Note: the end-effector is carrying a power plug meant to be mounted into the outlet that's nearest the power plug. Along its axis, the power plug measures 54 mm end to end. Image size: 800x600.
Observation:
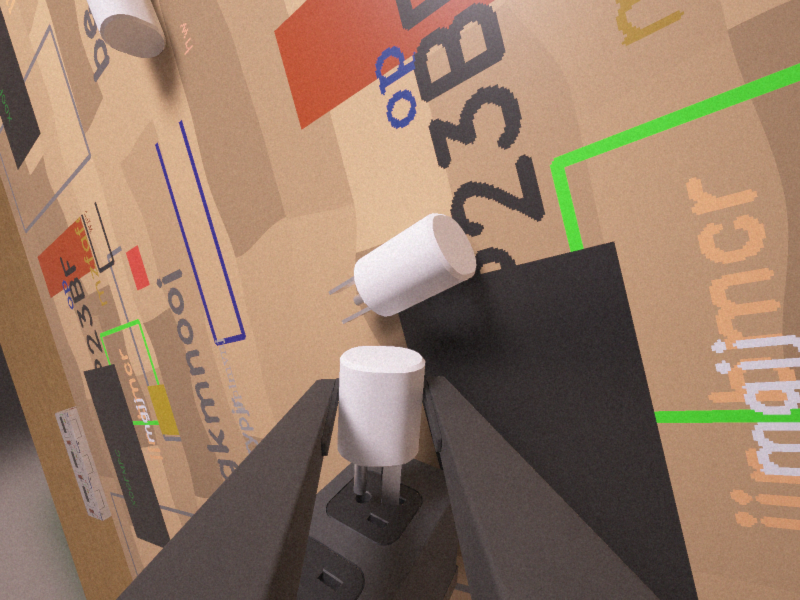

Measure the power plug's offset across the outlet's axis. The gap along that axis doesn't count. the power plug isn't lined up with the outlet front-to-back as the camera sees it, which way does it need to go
back, away from the camera
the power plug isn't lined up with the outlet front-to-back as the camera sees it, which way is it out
forward, toward the camera
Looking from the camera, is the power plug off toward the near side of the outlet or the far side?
Near side
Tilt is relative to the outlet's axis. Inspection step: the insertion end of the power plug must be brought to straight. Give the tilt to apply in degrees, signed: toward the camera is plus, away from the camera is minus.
-3°
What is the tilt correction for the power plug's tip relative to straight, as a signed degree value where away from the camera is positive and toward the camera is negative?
+3°
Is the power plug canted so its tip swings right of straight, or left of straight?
Left
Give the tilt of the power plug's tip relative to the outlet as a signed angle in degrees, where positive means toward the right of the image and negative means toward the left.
-2°
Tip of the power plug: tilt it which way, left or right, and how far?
2° to the right
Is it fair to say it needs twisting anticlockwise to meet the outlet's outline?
No
